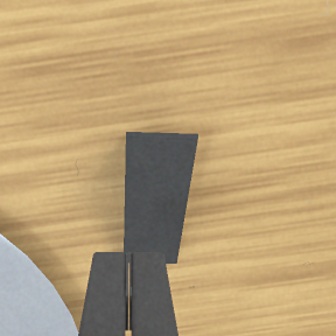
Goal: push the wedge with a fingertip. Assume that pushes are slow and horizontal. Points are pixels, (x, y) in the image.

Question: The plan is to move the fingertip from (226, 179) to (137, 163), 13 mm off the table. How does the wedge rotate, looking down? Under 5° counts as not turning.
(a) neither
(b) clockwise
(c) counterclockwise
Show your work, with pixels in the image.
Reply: In the image, it goes mostly left.
The center of mass is at (155, 186).
The push's line passes above the center of mass.
Pushing left, above the center of mass, turns it counterclockwise.
Answer: c
